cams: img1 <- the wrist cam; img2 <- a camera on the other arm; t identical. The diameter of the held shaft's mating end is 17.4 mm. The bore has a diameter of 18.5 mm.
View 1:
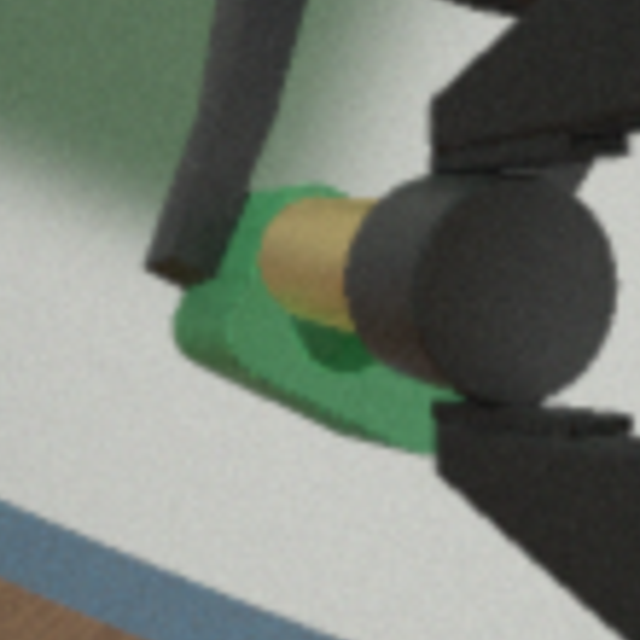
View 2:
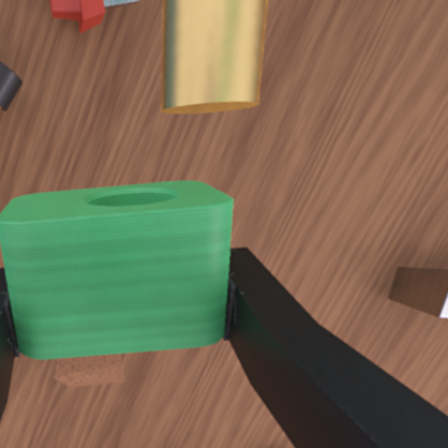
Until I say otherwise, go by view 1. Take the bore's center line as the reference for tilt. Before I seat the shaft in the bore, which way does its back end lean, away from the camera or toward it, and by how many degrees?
Toward the camera, by 4 degrees.
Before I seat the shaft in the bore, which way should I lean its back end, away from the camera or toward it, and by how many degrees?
Away from the camera, by 4 degrees.
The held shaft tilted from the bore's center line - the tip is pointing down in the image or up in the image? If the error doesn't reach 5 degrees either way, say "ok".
ok
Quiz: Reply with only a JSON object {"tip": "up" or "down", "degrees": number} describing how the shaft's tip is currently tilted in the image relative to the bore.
{"tip": "up", "degrees": 4}
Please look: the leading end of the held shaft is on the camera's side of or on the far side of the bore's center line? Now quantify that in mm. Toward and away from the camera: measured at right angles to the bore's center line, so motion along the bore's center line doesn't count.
12 mm to the camera's side
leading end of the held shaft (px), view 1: [318, 257]
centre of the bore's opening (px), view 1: [350, 313]
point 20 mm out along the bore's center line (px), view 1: [410, 317]
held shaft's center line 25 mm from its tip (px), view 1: [384, 269]
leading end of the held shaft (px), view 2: [208, 108]
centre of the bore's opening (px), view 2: [131, 195]
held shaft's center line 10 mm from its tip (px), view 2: [211, 45]
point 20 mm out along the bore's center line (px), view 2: [127, 85]
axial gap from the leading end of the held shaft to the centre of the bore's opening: 15 mm
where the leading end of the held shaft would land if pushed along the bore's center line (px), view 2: [205, 191]
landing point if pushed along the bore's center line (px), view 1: [278, 258]
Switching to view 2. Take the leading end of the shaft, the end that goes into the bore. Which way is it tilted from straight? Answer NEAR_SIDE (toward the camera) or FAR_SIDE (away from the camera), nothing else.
NEAR_SIDE
